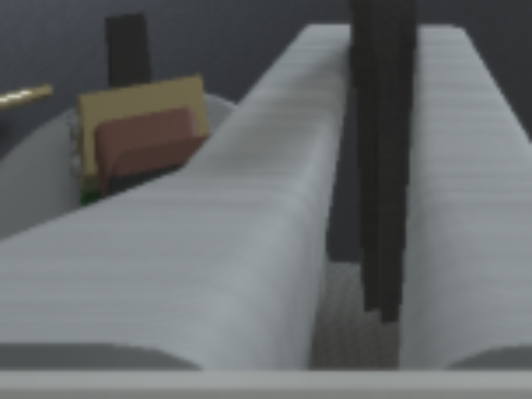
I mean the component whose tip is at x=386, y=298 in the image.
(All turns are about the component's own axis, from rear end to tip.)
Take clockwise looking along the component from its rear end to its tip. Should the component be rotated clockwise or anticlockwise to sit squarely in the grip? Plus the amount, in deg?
clockwise, 11.8°
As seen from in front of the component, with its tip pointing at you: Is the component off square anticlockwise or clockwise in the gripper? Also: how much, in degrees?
clockwise, 11.8°
